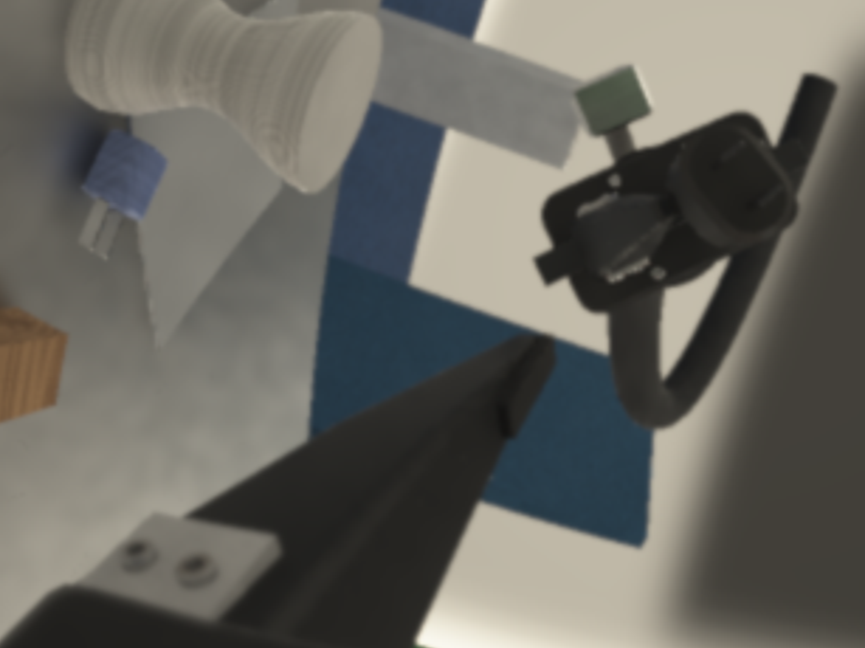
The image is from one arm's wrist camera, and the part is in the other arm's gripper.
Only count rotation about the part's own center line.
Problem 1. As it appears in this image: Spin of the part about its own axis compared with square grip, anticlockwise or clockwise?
Anticlockwise
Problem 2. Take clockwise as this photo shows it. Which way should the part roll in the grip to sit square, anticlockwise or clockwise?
Clockwise
